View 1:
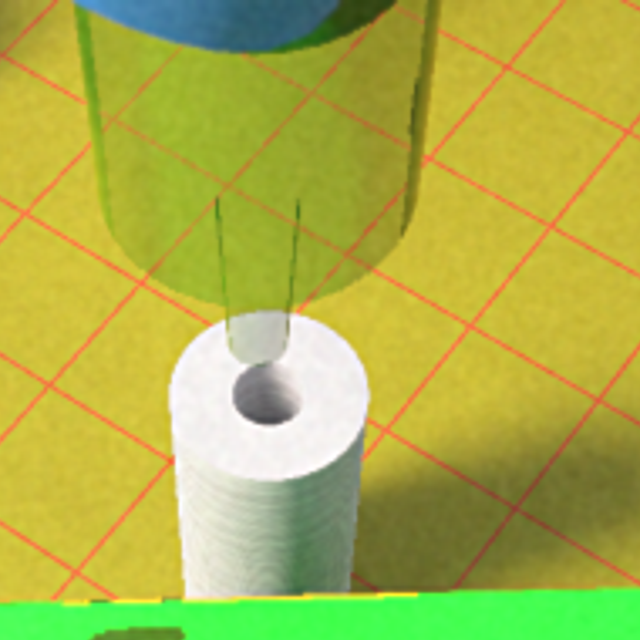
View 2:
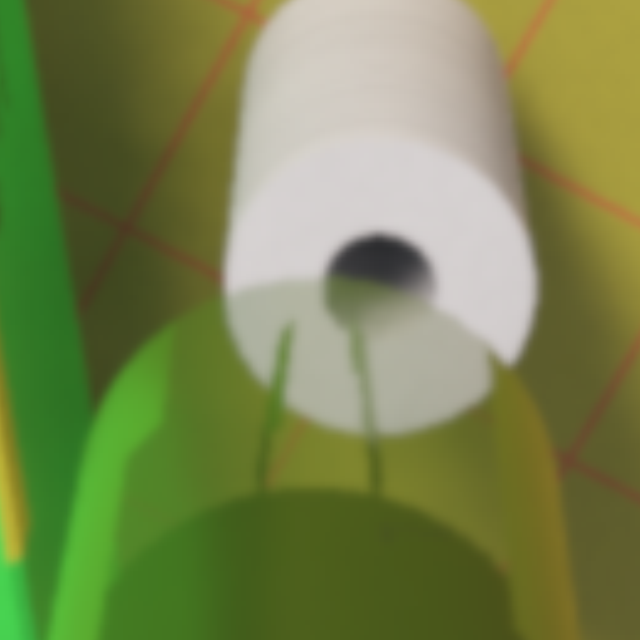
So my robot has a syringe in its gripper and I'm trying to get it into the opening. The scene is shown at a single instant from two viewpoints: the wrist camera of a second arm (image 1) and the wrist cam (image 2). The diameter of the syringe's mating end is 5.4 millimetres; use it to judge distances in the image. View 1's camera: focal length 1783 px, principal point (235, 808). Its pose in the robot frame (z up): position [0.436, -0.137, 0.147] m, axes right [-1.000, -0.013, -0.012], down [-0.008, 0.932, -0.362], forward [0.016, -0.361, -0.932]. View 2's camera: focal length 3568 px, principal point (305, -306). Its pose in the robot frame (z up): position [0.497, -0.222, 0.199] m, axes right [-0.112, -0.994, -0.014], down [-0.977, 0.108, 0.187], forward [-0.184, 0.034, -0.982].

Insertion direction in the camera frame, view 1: [0.01, 0.36, 0.93]
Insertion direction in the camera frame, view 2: [0.01, -0.19, 0.98]
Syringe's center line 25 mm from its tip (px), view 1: (257, 77)
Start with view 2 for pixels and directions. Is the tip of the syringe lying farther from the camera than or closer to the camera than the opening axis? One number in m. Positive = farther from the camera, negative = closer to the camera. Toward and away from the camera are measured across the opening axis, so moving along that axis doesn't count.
-0.001
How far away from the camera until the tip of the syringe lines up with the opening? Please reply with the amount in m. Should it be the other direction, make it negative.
0.001
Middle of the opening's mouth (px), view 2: (379, 287)
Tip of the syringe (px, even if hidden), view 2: (322, 354)
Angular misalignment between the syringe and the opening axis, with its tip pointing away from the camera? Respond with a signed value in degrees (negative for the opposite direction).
0
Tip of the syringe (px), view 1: (257, 341)
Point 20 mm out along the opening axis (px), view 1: (270, 218)
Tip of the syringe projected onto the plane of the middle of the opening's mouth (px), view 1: (257, 423)
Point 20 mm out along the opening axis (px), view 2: (382, 447)
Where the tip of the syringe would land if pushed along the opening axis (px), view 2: (324, 277)
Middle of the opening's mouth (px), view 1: (269, 394)
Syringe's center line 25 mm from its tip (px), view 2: (316, 587)
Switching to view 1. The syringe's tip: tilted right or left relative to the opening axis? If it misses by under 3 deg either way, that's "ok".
ok
